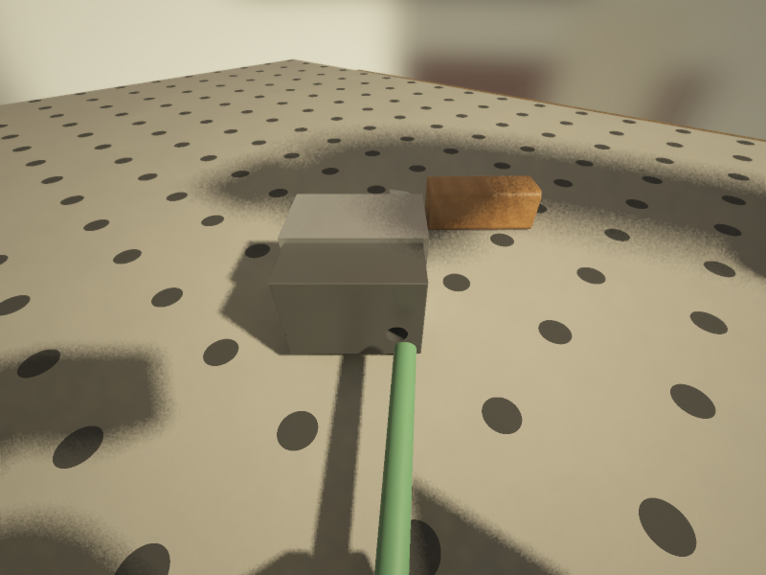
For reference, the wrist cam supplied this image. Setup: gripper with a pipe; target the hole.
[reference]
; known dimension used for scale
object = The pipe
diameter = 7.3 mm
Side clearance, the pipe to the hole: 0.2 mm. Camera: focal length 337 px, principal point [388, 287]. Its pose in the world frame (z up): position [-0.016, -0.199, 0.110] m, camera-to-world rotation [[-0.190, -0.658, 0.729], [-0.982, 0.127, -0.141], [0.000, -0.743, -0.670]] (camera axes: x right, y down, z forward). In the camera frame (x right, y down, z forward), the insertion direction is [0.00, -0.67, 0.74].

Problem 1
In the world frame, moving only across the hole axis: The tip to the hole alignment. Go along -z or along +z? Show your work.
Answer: Move right ≈ -2.7 mm, along [-0.19, -0.98, 0.05]
Move farther from the camera ≈ 2.1 mm, along [-0.01, -0.04, -1.00]
z: -2.7 × 0.05 + 2.1 × -1.0 = -2.2 mm
Answer: -z

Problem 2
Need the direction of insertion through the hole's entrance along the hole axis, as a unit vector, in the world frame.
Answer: [0.98, -0.19, 0.00]

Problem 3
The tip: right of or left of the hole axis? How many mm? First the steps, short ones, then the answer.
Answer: Tip at [405, 348], hole at [396, 334]
Gap along the axis ≈ 7.8 mm
Pushed straight in, it lands at [404, 330]
Its miss has a component of 7.7 px right
Scale that way ≈ 2.9 px/mm
Offset = 7.7 / 2.9 = 2.7 mm
Answer: right, 2.7 mm

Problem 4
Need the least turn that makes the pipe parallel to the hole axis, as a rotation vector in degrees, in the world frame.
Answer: [1, 4, 5]

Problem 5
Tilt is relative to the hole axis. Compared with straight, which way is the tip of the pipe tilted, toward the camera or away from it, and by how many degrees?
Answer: Toward the camera, 4°

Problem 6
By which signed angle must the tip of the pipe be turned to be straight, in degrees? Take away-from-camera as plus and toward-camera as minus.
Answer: +4°

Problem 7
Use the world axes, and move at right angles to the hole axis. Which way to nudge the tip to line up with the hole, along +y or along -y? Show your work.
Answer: Move right ≈ -2.7 mm, along [-0.19, -0.98, 0.05]
Move farther from the camera ≈ 2.1 mm, along [-0.01, -0.04, -1.00]
y: -2.7 × -0.98 + 2.1 × -0.04 = 2.6 mm
Answer: +y

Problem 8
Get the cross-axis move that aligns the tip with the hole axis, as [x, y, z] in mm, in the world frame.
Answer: [0.5, 2.5, -2.2]

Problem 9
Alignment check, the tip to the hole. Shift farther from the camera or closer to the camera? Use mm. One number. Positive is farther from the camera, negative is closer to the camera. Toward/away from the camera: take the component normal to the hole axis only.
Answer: 2.1

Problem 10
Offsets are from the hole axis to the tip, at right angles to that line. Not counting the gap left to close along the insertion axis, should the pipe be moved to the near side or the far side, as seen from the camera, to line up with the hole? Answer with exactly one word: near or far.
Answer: far

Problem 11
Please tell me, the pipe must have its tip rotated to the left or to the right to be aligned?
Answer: To the left.
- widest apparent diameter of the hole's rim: 22 px
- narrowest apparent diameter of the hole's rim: 14 px
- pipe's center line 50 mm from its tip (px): [393, 537]
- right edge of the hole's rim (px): [407, 334]
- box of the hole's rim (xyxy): [385, 327, 407, 341]
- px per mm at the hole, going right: 2.9
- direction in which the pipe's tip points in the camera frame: [0.08, -0.72, 0.69]
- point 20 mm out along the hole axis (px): [398, 385]
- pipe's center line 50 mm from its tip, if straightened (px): [413, 535]
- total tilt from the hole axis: 6 degrees
